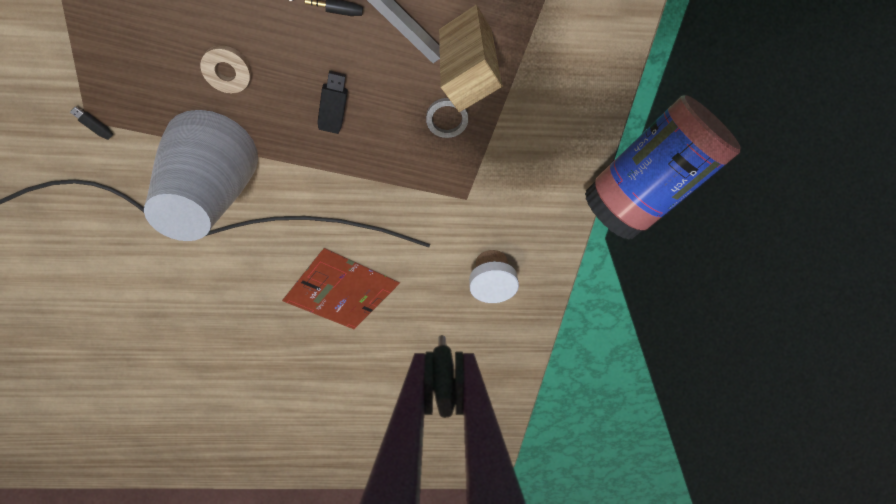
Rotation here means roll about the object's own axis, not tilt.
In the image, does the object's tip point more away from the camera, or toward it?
away
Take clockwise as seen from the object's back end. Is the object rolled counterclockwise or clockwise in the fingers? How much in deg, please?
counterclockwise, 9°
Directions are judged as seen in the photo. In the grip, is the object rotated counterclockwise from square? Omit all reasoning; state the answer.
yes
